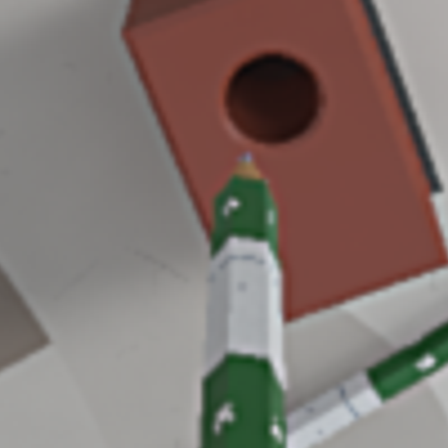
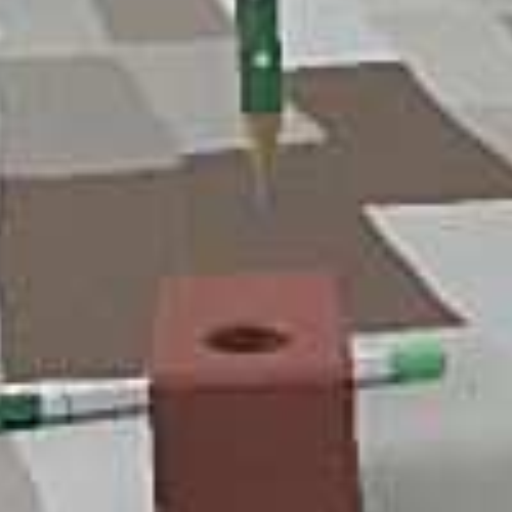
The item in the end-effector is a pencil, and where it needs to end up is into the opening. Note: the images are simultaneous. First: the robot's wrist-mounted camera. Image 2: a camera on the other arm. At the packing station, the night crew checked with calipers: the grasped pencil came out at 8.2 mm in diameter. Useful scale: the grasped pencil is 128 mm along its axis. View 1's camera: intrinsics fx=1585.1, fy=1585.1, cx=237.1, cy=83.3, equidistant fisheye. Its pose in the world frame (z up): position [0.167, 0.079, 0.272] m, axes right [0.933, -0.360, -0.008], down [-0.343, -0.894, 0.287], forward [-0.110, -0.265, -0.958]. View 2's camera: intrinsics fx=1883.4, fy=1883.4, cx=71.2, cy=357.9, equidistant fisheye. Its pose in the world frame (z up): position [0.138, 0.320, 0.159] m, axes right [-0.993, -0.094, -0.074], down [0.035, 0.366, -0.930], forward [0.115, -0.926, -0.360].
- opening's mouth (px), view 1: (272, 101)
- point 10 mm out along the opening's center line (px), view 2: (247, 282)
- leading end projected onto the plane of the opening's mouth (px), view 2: (272, 337)
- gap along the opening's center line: 23.3 mm

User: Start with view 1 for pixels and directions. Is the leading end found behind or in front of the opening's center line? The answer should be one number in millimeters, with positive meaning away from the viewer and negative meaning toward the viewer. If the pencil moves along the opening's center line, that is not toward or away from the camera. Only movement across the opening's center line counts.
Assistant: 0.7
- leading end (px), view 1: (245, 157)
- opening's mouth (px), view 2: (249, 336)
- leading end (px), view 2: (267, 209)
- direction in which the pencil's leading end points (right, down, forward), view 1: [0.01, -0.29, 0.96]
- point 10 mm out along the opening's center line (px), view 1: (273, 122)
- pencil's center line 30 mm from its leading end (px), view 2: (258, 38)
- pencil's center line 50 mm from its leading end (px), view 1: (244, 309)

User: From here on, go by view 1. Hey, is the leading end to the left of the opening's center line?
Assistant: yes

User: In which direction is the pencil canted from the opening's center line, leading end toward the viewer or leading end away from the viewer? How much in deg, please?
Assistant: 0°
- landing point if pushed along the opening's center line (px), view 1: (245, 106)
